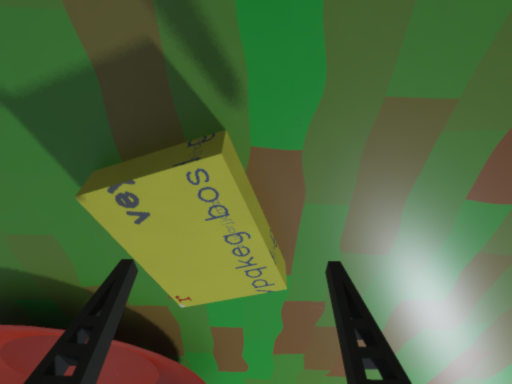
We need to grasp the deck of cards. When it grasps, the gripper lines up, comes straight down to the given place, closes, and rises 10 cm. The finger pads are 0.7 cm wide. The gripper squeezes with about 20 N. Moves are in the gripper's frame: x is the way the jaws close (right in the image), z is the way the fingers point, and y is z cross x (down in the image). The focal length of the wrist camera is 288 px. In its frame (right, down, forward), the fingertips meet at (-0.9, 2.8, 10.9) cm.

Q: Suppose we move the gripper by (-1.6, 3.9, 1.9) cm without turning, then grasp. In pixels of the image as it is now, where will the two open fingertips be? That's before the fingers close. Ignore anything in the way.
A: (137, 279) and (276, 280)

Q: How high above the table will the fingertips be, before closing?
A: 1.1 cm

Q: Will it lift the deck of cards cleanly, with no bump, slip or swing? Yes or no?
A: No
